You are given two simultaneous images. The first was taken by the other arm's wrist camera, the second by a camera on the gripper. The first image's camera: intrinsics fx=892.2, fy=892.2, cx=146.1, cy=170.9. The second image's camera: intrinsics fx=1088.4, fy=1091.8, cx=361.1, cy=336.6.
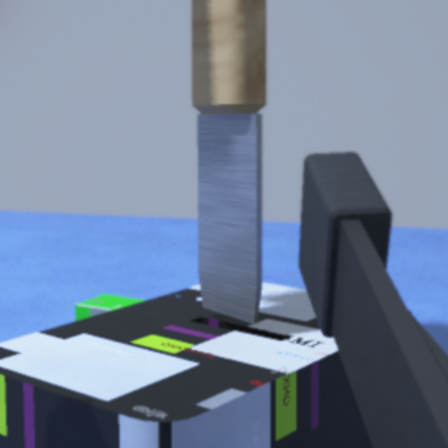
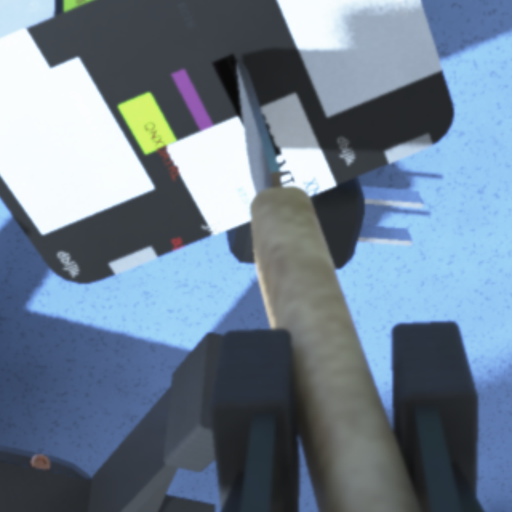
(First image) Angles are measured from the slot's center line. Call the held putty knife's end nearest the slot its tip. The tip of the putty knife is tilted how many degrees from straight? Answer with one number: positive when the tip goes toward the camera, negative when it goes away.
+3°
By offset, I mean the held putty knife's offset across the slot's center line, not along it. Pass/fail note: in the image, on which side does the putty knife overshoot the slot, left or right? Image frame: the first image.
Left
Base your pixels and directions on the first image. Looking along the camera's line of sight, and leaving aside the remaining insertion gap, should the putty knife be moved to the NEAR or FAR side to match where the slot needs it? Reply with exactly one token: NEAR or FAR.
NEAR
